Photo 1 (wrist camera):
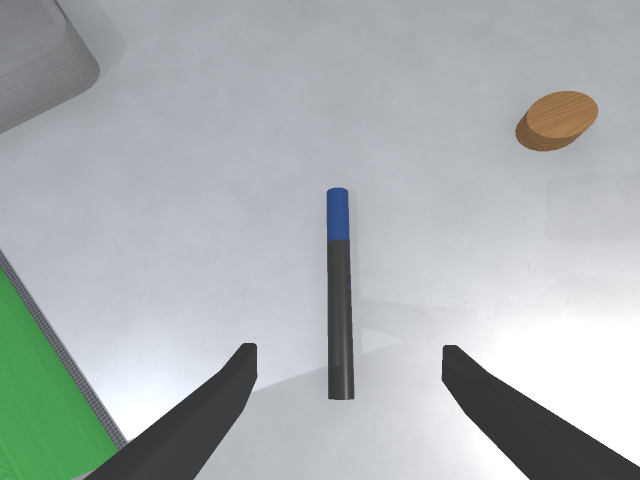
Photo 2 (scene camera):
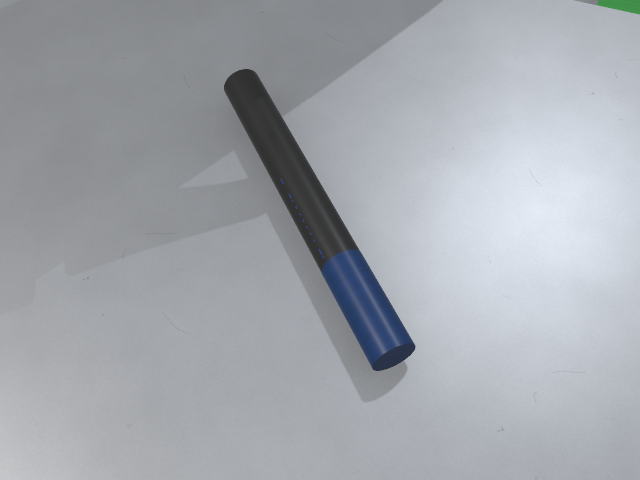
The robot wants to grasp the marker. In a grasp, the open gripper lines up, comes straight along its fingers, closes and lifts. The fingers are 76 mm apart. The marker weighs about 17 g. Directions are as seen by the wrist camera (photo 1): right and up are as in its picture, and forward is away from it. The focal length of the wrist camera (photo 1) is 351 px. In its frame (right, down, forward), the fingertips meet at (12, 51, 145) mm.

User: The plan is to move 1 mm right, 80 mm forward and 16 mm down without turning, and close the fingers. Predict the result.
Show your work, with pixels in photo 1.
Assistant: Open fingertips: (281, 342) and (400, 344)
Their height above the table: 7 mm
Way in: clear.
The fingers overlap it by 13 mm from their tips.
Width at the pads: 15 mm
Once gripped, the pads press on it head-on.
Weight: about 17 g
Center of mass: (339, 284)
The pads can hold that.
Answer: It's held firmly, and lifts cleanly.
